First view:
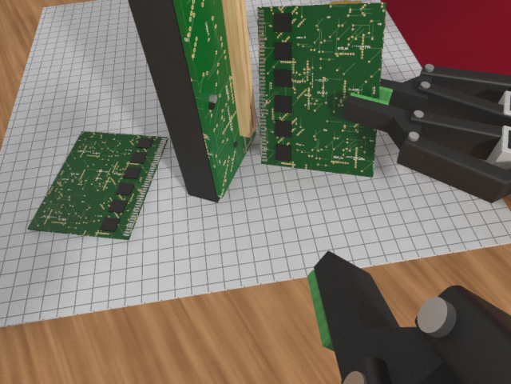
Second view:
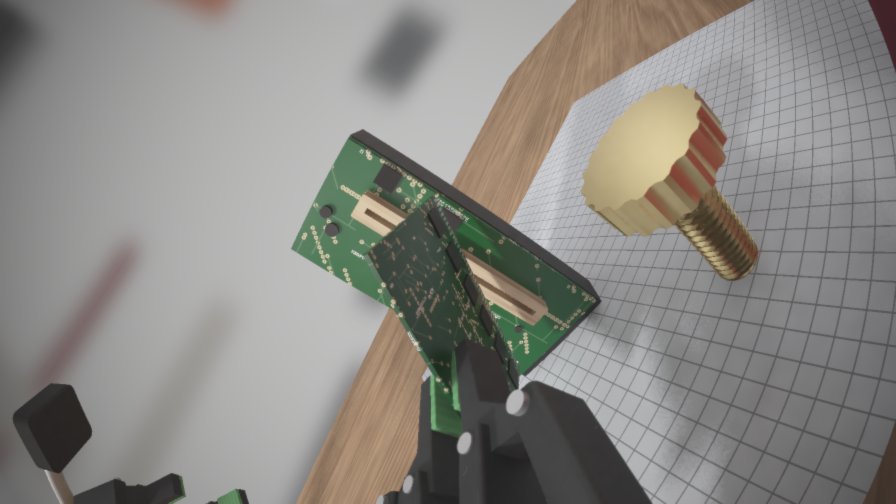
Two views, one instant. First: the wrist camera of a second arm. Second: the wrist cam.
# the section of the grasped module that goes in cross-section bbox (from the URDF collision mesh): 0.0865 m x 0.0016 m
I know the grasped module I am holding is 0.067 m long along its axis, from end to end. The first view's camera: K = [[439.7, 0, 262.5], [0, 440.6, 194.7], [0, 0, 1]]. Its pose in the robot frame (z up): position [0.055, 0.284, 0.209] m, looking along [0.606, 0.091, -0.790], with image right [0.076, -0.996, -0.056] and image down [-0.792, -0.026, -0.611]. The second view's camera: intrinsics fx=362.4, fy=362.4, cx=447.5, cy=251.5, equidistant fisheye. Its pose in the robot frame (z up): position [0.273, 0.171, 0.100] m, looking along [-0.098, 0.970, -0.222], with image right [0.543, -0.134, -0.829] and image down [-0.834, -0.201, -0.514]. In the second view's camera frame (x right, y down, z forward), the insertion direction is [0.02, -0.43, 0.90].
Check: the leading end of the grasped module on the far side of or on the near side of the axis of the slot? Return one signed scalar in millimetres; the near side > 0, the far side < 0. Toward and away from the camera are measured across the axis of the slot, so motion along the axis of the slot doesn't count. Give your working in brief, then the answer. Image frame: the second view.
The second view: leading end at (479, 290), slot at (455, 266)
The first view: leading end at (259, 90), slot at (247, 69)
Let g be the gap along the axis, d the offset away from the second view's camera, and s the offset to the right in the second view
s ≈ 9.4 mm
In the second view it looks 9.8 mm out along the axis: 0.46 g + 0.89 d - 0.06 s = 9.8
In the first view it looks 8.9 mm out along the axis: 0.94 g - 0.08 d + 0.34 s = 8.9
Solving: g = 6.8 mm, d = 8.2 mm
So: -8.2
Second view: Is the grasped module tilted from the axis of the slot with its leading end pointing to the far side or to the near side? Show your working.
If it were straight, the grasped module would be seen about 31° from end-on
It's seen about 26° from end-on
Its back end leans 31 - 26 = 5° to the near side, so its leading end points to the far side
So: Far side
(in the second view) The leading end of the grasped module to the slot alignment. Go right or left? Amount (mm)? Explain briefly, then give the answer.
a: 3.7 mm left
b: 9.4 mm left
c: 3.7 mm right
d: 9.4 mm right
Leading end at (479, 290), slot at (455, 266)
Gap along the axis ≈ 6.8 mm
Pushed straight in, it lands at (478, 281)
Its miss has a component of 22.2 px right
Scale that way ≈ 2.36 px/mm
Offset = 22.2 / 2.36 = 9.4 mm
So: b
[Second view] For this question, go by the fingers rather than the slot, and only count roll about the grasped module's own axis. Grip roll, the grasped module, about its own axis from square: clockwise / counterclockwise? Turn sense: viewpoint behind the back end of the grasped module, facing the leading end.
Clockwise
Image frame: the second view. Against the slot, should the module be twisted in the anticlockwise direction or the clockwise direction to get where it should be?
anticlockwise
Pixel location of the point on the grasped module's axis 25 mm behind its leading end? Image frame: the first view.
(301, 92)
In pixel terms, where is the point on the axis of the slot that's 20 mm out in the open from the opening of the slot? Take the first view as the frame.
(281, 75)
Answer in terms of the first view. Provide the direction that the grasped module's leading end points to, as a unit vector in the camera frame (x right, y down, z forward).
[-0.91, -0.14, 0.40]
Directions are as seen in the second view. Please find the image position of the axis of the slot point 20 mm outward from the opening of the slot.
(455, 290)
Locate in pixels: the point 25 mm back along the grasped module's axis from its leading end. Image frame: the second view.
(472, 320)
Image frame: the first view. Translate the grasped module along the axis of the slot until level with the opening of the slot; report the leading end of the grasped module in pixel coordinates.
(248, 88)
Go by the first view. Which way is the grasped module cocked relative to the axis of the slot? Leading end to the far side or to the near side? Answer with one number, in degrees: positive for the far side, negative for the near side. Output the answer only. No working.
7
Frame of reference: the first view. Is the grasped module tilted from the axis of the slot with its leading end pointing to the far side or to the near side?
Far side
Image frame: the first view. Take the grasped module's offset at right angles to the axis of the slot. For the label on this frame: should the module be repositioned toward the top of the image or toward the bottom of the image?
Top
